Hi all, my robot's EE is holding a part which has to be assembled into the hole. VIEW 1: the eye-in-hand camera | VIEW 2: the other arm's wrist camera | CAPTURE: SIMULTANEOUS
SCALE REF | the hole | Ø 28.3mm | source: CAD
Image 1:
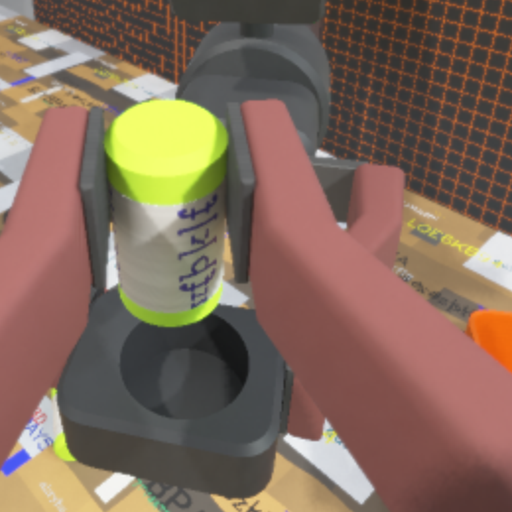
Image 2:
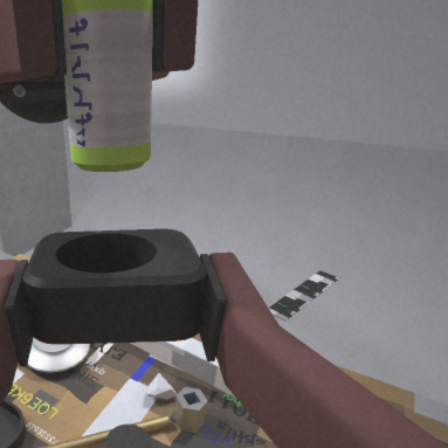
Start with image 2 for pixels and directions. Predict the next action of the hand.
It's lined up and straight, so slide it straight in.
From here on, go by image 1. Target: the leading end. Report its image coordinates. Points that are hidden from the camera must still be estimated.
(170, 291)
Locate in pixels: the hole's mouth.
(184, 359)
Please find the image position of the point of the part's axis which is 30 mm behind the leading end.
(166, 172)
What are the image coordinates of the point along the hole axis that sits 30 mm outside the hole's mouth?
(182, 262)
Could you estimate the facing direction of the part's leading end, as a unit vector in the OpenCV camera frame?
[0.04, 0.81, 0.59]
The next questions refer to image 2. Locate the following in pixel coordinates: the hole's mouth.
(105, 250)
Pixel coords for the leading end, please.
(111, 165)
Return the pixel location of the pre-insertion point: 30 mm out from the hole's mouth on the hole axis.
(101, 137)
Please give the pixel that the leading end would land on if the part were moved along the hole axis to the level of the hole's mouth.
(113, 248)
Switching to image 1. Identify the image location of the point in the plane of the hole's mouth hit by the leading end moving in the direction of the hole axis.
(173, 362)
